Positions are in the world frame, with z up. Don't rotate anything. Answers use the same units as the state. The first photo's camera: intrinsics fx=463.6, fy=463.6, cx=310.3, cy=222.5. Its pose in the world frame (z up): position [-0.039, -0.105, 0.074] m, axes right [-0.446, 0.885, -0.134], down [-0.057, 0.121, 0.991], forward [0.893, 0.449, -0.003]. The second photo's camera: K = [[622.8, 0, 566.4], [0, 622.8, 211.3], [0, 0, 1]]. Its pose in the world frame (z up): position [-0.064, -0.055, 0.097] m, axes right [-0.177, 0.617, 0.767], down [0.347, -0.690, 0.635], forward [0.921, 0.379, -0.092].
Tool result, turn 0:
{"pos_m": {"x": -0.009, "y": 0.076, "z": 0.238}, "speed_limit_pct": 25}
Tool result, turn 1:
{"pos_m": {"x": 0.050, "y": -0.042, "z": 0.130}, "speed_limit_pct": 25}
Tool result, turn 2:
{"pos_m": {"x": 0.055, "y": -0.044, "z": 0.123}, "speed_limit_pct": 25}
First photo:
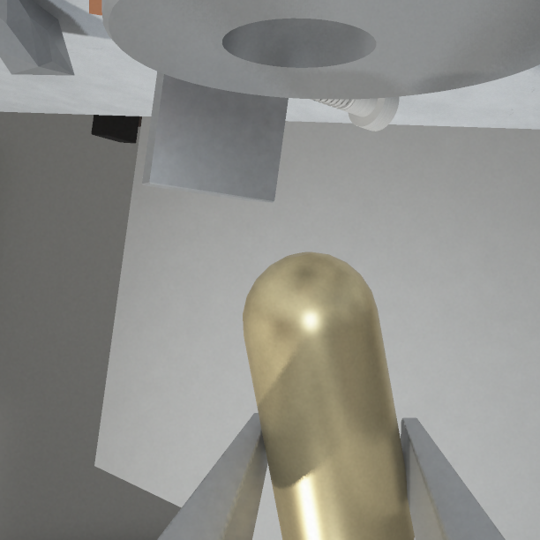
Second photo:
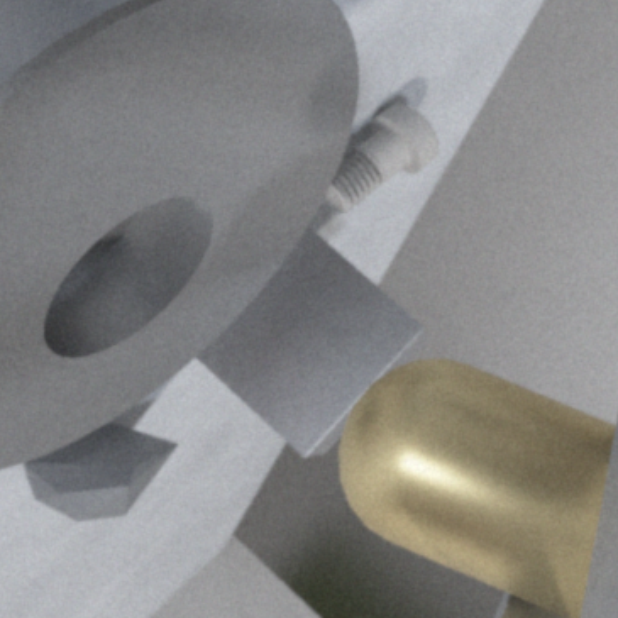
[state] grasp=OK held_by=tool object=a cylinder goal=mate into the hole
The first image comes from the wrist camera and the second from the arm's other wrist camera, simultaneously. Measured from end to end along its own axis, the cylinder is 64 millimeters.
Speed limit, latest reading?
25%
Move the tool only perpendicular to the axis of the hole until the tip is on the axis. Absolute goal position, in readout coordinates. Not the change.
{"x": 0.055, "y": -0.044, "z": 0.123}
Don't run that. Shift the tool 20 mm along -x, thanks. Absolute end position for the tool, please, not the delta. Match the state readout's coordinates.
{"x": 0.035, "y": -0.044, "z": 0.123}
